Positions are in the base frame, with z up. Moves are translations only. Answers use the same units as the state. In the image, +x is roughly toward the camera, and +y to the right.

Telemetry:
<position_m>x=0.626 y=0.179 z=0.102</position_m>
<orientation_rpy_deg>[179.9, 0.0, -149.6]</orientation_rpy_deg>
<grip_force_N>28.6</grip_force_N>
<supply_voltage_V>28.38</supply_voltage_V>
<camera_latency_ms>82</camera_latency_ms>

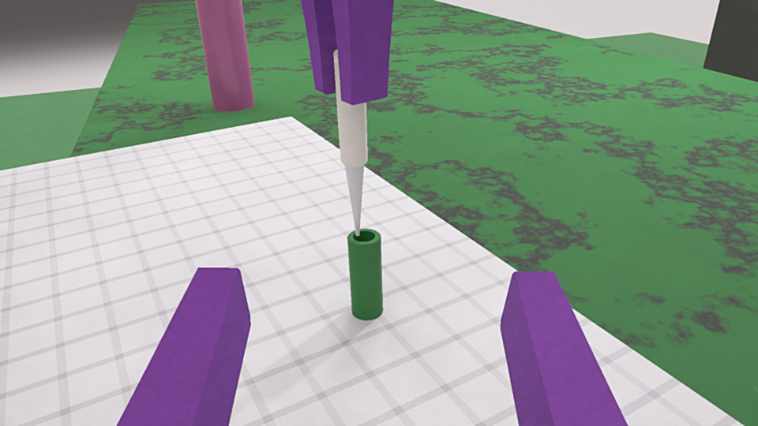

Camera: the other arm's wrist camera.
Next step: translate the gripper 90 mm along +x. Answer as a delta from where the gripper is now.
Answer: x=0.090 y=0.000 z=0.000

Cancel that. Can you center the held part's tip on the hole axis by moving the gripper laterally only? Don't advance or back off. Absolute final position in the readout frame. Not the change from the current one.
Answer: x=0.624 y=0.182 z=0.102

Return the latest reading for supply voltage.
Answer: 28.38 V
